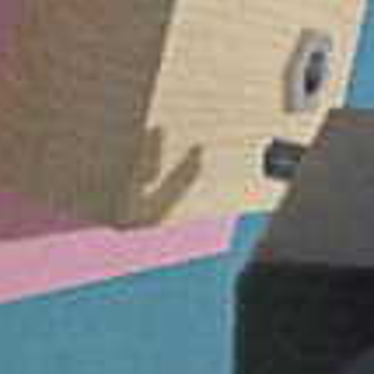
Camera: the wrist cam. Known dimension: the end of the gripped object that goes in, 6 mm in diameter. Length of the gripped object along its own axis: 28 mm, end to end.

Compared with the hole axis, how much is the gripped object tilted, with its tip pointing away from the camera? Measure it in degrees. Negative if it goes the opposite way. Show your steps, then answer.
If it were straight, the gripped object would be seen about 68° from end-on
It's seen about 66° from end-on
Its back end leans 68 - 66 = 2° towards the camera, so its tip points away from the camera
=> 2

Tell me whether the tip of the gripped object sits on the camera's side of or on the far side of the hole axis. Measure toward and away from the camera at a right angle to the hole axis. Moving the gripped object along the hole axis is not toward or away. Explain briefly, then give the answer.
Tip at [270, 156], hole at [313, 72]
Gap along the axis ≈ 7.0 mm
Pushed straight in, it lands at [225, 142]
Its miss has a component of 66.6 px towards the camera
Scale that way ≈ 2.67 px/mm
Offset = 66.6 / 2.67 = 24.9 mm
=> camera's side

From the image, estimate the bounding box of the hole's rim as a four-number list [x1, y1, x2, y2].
[303, 49, 323, 95]

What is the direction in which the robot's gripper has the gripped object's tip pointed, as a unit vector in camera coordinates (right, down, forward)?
[-0.86, -0.15, 0.48]

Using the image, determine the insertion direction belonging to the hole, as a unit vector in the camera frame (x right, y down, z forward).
[-0.86, -0.19, 0.47]
